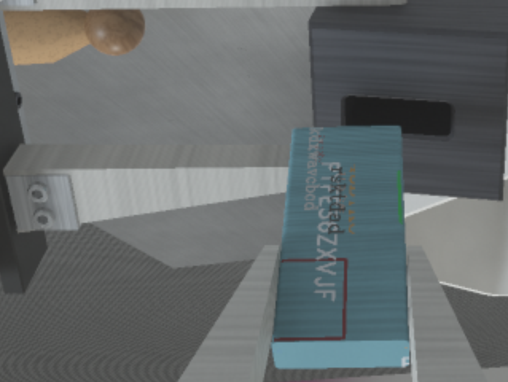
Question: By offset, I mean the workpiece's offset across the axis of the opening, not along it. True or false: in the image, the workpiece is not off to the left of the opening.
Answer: False
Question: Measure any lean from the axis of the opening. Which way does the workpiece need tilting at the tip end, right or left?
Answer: Right
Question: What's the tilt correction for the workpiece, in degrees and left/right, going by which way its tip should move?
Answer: 12° right
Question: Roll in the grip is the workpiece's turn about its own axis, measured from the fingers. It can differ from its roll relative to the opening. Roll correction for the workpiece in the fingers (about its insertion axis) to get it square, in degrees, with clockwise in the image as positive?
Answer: 2°
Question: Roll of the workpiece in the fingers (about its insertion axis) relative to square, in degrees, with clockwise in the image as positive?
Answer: -2°
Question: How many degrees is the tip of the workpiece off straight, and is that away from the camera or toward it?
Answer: 10°, toward the camera
